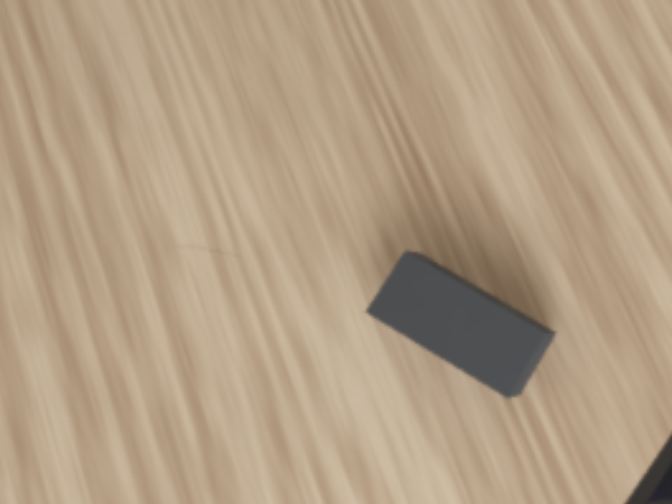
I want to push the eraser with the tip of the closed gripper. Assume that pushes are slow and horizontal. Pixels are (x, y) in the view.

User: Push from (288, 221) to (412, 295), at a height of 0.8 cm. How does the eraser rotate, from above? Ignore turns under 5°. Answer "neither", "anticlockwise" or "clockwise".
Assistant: neither

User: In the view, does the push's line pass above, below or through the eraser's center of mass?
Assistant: Through it
